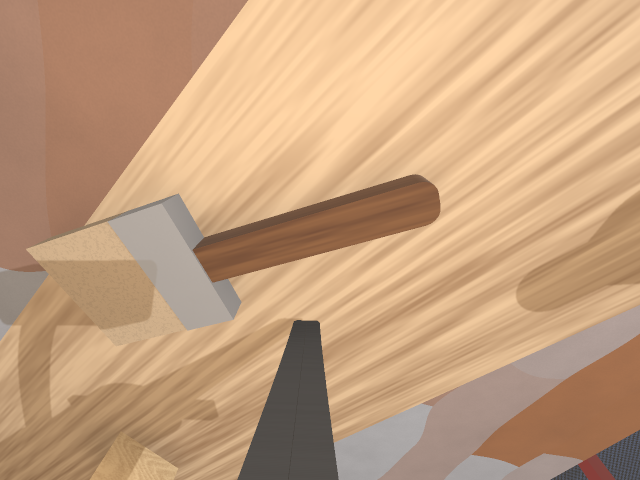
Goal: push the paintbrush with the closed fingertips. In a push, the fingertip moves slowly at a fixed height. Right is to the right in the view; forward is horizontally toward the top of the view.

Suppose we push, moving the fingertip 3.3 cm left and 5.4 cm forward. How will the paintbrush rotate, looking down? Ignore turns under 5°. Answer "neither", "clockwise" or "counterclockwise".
counterclockwise
